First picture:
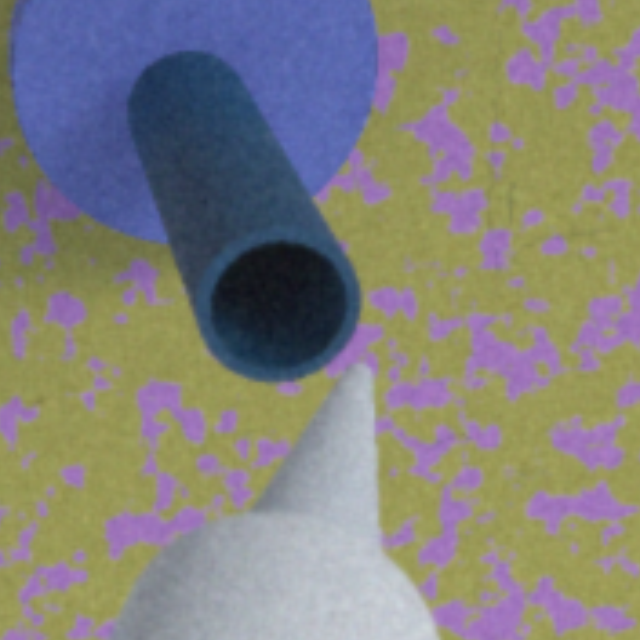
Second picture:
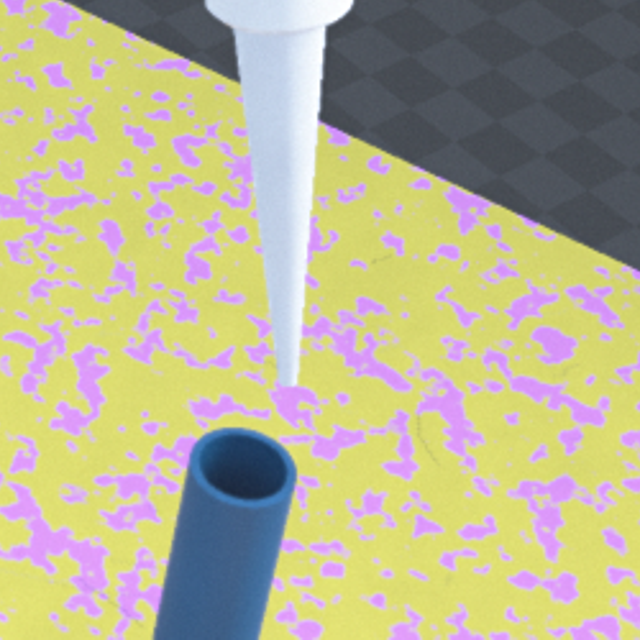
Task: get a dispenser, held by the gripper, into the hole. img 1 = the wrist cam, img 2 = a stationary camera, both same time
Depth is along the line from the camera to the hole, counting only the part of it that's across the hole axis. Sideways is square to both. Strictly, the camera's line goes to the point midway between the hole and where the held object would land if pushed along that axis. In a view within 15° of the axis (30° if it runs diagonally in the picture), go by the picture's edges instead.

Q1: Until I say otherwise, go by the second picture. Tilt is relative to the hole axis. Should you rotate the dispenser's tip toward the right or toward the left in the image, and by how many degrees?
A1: Toward the left, 12°
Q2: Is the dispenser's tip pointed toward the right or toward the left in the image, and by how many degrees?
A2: Toward the right, 12°
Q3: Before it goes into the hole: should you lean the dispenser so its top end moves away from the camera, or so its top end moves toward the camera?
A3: toward
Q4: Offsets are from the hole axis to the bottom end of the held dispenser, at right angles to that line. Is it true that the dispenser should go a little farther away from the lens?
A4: Yes
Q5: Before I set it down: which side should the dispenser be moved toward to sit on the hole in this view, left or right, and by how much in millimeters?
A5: Left, 3.2 millimeters
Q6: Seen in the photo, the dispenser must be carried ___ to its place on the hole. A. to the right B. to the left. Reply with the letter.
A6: B
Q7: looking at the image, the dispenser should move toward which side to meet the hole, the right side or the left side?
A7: the left side
